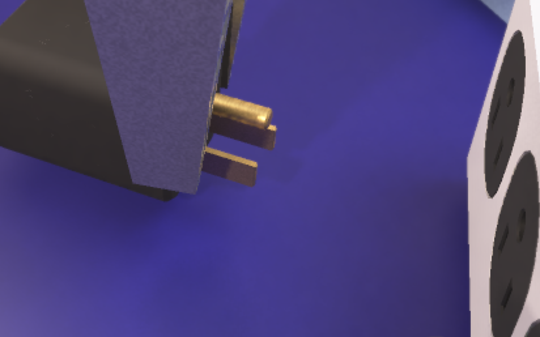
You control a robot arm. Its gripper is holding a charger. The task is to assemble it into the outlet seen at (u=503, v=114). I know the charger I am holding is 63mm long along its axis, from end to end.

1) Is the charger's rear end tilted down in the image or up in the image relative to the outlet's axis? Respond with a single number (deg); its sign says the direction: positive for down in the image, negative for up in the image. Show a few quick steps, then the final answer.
Tip at (267, 139)
50 mm back along its center line: (65, 78)
If it were straight, that would be at (49, 103)
The difference has a component of 26.2 px up in the image
At about 4.34 px/mm, that's 26.2 / 4.34 = 6.0 mm
Its rear end leans asin(6.0 / 50) = 7° that way, so its tip points down in the image
Final answer: -7

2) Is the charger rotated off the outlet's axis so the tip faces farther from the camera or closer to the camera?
Closer

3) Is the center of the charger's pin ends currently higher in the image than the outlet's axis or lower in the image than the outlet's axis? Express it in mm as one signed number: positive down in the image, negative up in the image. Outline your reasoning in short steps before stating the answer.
Tip at (267, 139), outlet at (503, 114)
Gap along the axis ≈ 45.9 mm
Pushed straight in, it lands at (483, 176)
Its miss has a component of 64.2 px down in the image
Scale that way ≈ 4.88 px/mm
Offset = 64.2 / 4.88 = 13.2 mm
Final answer: 13.2

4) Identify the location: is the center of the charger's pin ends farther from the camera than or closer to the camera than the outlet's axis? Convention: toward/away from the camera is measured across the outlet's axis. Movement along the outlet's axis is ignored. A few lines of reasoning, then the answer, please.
Tip at (267, 139), outlet at (503, 114)
Gap along the axis ≈ 45.9 mm
Pushed straight in, it lands at (483, 176)
Its miss has a component of 9.2 px farther from the camera
Scale that way ≈ 0.9 px/mm
Offset = 9.2 / 0.9 = 10.2 mm
Final answer: Farther

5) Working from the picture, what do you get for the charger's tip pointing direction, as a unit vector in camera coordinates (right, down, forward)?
[0.92, 0.27, -0.29]

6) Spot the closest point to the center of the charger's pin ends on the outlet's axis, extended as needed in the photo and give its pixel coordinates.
(274, 78)
